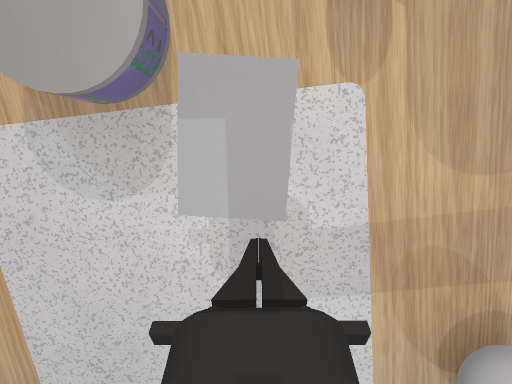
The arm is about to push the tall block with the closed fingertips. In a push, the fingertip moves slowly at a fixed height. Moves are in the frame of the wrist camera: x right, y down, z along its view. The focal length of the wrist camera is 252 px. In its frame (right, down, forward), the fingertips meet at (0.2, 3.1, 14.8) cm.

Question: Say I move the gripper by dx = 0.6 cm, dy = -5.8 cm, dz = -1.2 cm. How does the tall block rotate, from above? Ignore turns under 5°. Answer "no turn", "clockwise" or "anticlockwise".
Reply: anticlockwise
